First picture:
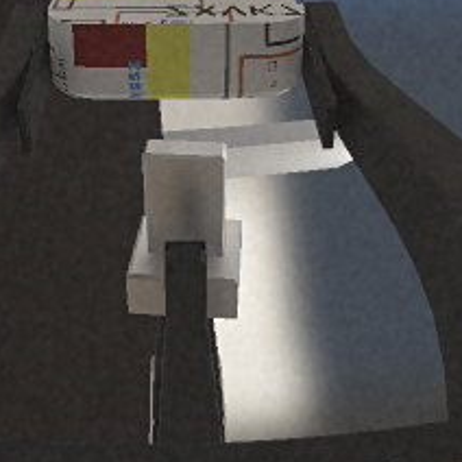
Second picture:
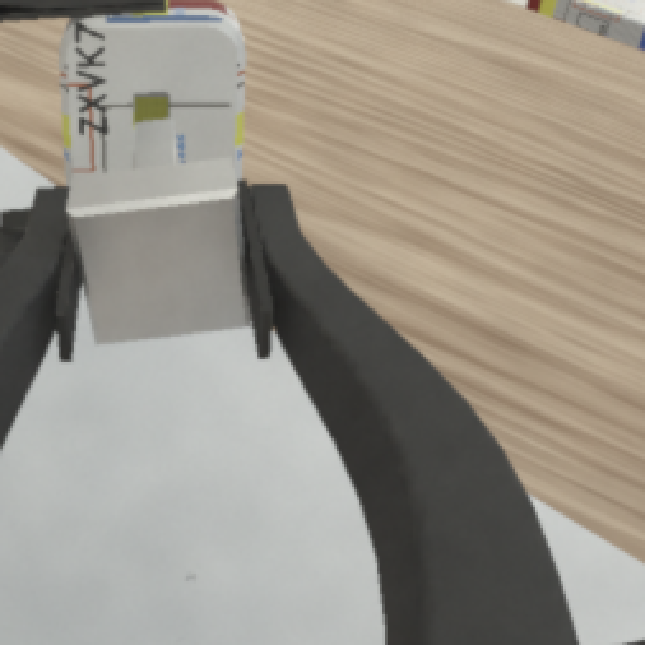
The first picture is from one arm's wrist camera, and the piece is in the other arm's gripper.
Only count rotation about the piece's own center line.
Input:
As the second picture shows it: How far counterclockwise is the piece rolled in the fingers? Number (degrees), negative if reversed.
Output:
7
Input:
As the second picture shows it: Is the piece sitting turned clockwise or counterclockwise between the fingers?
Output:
Counterclockwise
